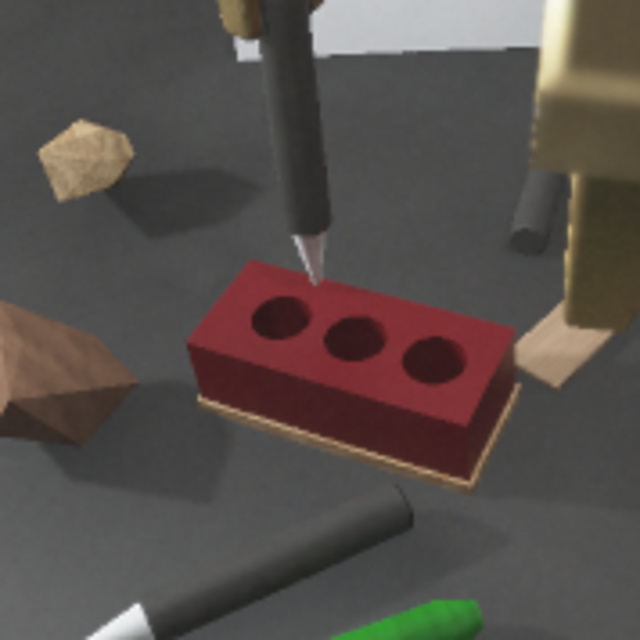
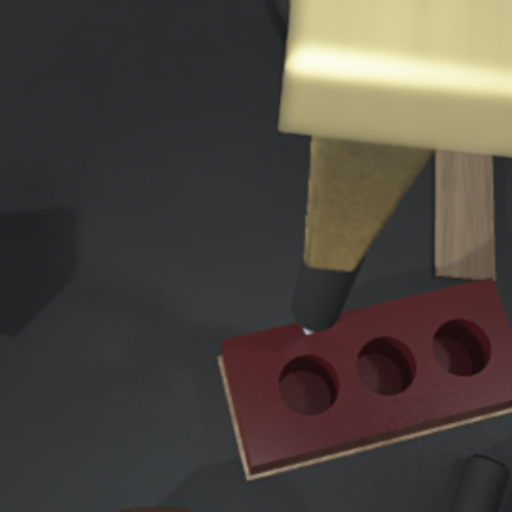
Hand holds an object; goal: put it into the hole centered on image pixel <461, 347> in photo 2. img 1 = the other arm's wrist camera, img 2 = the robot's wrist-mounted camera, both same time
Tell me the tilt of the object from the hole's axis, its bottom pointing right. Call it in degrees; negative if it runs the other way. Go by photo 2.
0
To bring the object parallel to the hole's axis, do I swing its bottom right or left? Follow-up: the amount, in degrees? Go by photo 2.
0 degrees
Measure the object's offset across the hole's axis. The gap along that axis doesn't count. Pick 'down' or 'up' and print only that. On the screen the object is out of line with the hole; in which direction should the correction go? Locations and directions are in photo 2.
down
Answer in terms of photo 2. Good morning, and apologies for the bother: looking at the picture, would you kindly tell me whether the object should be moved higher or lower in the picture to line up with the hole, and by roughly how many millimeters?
Lower, by 3.1 mm
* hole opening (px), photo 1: (434, 360)
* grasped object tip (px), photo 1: (317, 282)
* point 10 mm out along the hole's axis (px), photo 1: (432, 329)
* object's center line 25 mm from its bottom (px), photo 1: (305, 203)
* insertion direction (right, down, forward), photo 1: [-0.03, 0.72, 0.69]
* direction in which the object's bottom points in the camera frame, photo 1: [-0.03, 0.72, 0.69]
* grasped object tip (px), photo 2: (308, 331)
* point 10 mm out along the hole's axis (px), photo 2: (472, 337)
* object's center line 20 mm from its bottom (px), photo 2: (316, 307)
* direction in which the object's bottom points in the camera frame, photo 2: [-0.07, 0.37, 0.93]
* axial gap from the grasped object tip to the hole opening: 1.2 mm
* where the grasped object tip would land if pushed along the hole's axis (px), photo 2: (307, 332)
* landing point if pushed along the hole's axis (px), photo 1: (317, 286)
